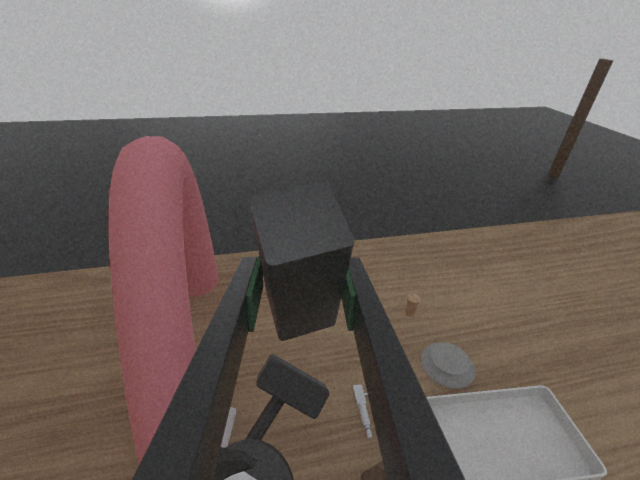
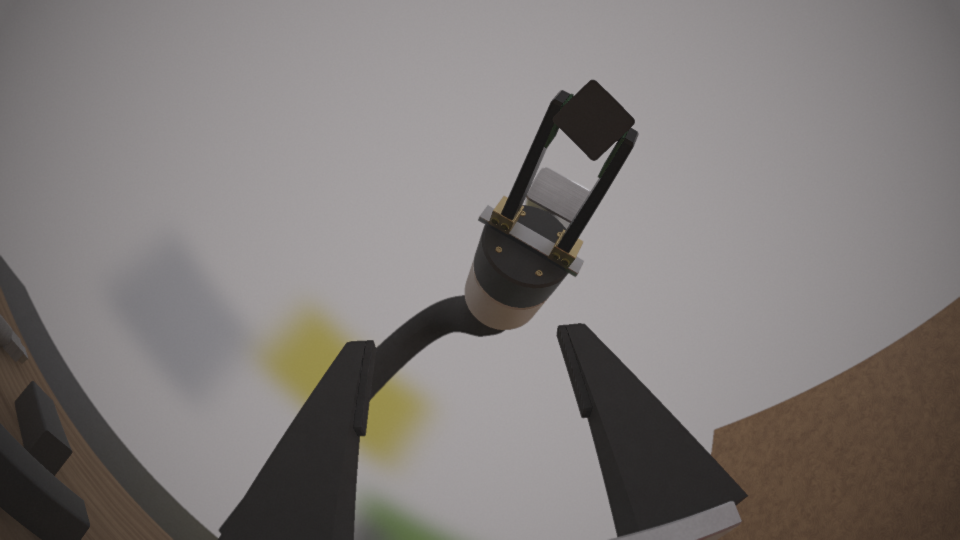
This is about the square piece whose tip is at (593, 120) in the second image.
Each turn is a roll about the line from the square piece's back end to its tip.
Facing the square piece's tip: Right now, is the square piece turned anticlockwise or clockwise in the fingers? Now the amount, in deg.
clockwise, 17°

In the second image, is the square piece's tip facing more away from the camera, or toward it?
toward

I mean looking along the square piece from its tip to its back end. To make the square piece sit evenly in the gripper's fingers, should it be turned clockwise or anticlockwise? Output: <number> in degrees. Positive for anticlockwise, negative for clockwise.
+17
